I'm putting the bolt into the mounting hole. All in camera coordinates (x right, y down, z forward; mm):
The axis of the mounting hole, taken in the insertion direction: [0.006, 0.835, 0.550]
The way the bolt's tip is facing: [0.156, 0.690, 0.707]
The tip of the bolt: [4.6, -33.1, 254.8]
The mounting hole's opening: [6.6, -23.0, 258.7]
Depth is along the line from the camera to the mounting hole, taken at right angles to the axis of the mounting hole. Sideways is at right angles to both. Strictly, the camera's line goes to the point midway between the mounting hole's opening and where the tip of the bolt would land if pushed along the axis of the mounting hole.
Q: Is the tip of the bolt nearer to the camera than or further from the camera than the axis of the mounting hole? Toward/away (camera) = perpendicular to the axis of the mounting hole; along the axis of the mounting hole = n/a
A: further
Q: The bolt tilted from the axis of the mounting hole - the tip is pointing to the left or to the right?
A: right
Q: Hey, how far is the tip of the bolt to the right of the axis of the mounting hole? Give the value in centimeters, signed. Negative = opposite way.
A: -0.2
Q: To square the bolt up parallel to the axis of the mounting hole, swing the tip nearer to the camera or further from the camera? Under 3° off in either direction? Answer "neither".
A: nearer
